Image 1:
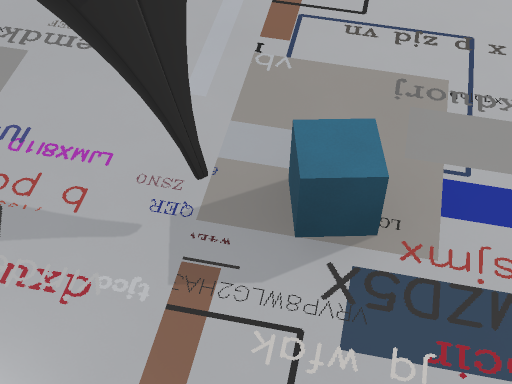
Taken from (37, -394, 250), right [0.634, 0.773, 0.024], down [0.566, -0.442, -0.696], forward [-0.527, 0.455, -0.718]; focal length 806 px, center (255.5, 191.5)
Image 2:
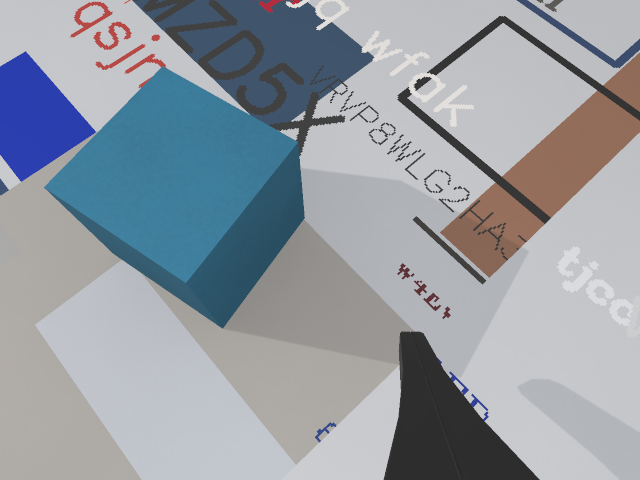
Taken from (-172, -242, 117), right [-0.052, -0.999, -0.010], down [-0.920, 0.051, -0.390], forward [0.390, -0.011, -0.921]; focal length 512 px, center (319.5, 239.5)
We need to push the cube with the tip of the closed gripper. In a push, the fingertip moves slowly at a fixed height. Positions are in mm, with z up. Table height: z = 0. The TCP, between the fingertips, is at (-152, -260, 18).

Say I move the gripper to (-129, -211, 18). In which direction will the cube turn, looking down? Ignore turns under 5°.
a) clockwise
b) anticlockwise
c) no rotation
a

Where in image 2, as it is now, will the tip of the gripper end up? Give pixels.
(167, 243)

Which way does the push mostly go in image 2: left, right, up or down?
left
